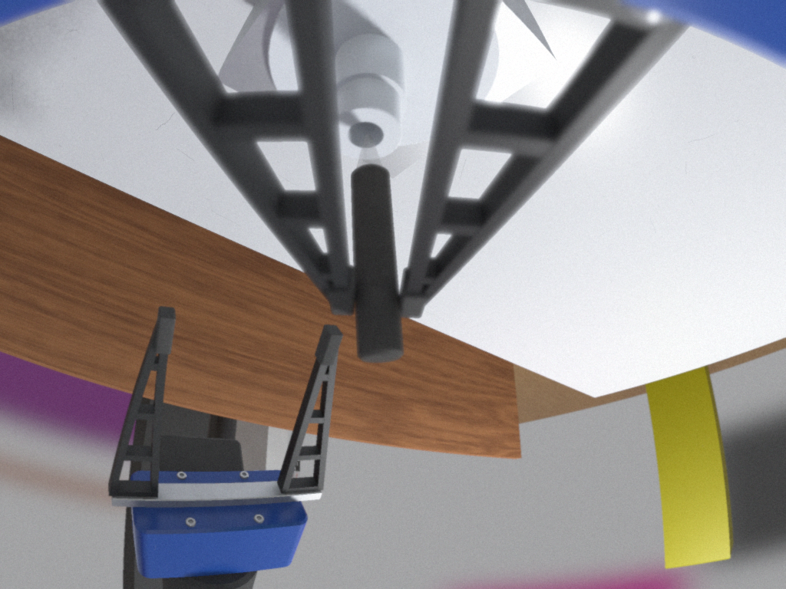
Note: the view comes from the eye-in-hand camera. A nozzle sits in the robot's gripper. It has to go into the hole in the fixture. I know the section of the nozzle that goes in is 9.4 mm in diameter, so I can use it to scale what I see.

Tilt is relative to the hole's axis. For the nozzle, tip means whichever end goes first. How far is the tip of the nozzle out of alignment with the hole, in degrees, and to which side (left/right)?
4 degrees, left
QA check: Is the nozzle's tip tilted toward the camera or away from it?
The tip is tilted 7° toward the camera.
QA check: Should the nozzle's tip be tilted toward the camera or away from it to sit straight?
The tip should be tilted 7° away from the camera.
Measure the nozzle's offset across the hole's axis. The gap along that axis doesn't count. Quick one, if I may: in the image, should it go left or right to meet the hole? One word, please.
left
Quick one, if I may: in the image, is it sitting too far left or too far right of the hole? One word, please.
right
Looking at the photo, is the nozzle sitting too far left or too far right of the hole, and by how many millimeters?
Too far right, 1 mm
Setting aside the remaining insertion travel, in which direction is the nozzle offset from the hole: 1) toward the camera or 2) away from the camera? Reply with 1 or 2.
1
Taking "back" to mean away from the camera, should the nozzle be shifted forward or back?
back
